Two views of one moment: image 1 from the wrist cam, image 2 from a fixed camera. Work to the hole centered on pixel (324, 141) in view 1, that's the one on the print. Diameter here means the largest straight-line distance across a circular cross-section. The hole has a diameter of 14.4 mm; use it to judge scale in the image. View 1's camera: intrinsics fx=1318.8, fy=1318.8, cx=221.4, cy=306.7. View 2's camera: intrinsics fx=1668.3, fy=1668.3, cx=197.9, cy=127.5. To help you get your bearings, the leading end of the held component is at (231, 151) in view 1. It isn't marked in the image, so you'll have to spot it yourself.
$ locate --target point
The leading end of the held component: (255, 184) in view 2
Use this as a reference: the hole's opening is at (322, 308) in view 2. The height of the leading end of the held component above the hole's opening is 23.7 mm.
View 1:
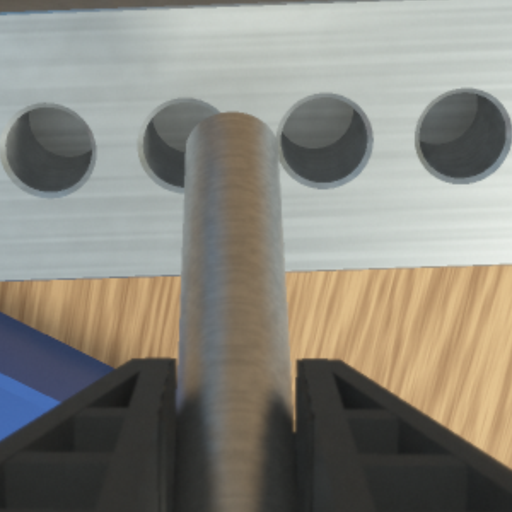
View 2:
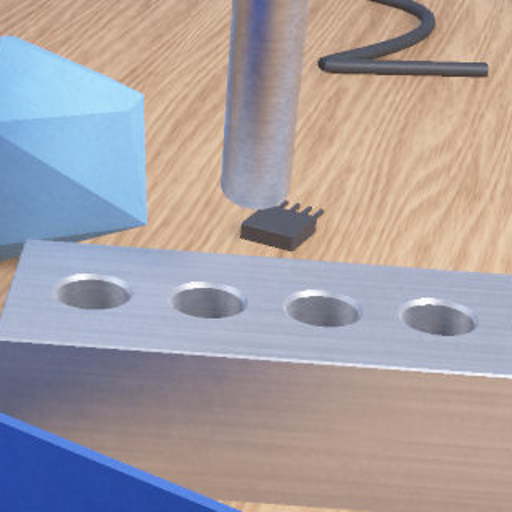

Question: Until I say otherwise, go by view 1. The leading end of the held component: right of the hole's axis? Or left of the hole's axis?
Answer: left
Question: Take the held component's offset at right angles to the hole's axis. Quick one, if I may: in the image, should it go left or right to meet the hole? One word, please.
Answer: right
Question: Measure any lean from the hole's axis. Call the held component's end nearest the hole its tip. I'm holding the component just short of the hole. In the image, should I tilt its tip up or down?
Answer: Down
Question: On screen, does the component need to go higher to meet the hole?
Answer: No
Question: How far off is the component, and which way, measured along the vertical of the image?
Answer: 3.5 mm toward the top
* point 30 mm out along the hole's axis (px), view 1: (338, 185)
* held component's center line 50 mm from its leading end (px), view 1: (234, 389)
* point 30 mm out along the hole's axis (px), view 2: (336, 168)
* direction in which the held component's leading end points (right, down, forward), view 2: [-0.04, 0.74, 0.67]
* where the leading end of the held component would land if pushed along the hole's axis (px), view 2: (246, 293)
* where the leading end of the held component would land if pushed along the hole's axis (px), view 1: (231, 120)
